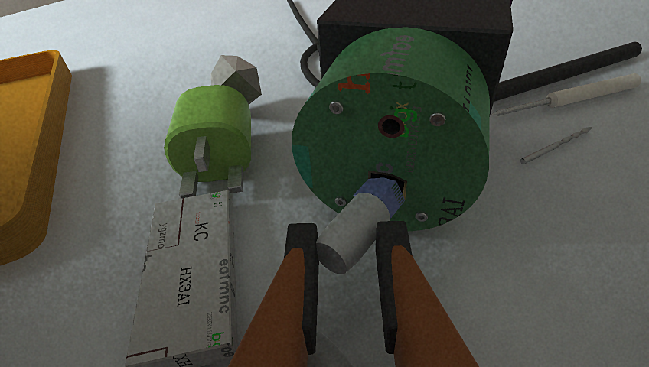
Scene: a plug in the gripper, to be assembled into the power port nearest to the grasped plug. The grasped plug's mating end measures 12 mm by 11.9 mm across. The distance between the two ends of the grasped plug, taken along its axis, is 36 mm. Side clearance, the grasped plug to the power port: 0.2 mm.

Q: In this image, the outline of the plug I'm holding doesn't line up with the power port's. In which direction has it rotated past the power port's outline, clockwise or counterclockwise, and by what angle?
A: Counterclockwise, 30.1°.

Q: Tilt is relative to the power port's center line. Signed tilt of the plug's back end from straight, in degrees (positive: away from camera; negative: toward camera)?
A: +3.2°

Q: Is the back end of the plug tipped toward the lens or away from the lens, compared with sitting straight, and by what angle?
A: Away from the lens, 3.2°

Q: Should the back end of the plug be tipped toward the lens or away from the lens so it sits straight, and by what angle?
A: Toward the lens, 3.2°

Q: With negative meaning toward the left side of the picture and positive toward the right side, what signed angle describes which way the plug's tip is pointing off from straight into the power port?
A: +18.2°

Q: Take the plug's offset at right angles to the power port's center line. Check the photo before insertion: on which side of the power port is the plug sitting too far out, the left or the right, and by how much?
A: The right, 0.7 mm

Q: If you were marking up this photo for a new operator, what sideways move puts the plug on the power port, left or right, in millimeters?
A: Left, 0.7 mm

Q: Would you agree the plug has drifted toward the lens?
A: Yes

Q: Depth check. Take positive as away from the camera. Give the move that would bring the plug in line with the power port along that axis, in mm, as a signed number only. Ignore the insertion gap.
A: +1.1
